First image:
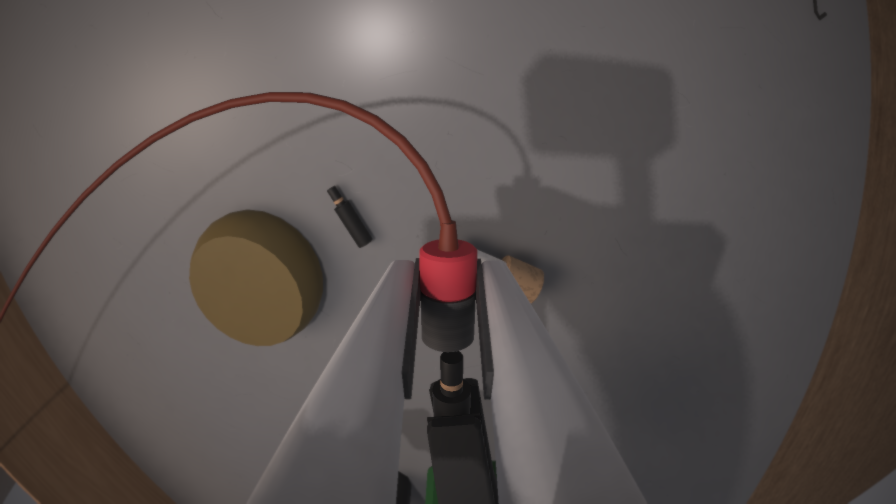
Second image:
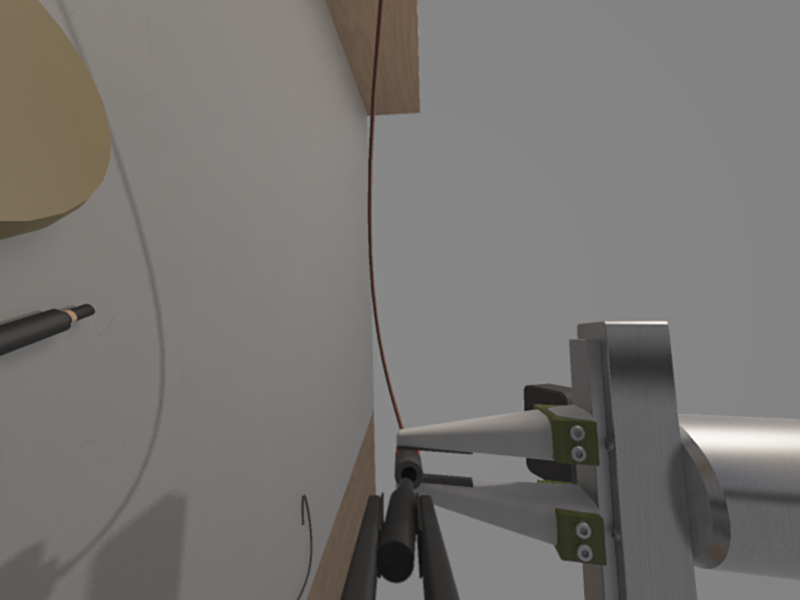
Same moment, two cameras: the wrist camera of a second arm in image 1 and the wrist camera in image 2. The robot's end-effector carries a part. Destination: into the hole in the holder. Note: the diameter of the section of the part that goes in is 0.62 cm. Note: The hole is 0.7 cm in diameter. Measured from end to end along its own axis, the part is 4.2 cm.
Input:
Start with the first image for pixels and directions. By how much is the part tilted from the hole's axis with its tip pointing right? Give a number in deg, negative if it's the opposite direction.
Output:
-1
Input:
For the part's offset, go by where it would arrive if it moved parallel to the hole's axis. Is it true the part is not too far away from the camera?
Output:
No
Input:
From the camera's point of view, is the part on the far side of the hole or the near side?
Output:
The far side
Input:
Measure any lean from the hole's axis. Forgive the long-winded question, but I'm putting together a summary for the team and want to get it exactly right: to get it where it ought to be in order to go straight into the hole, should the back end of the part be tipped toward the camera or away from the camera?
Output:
Toward
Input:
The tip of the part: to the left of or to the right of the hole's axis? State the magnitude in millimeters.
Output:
Right, 1.0 mm
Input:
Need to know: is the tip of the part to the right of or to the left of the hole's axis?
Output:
Right
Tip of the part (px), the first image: (451, 356)
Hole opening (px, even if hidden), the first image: (447, 337)
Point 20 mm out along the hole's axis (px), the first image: (447, 397)
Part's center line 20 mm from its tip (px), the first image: (451, 406)
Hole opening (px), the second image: (408, 475)
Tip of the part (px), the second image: (405, 485)
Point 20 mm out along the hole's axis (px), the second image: (410, 500)
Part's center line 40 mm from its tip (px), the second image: (395, 557)
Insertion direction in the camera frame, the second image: [0.00, 0.13, 0.99]
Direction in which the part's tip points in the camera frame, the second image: [0.09, 0.12, 0.99]
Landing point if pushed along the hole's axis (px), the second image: (405, 477)
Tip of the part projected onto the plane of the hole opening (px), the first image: (452, 334)
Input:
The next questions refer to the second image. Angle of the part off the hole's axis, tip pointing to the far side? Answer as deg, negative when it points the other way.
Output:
0
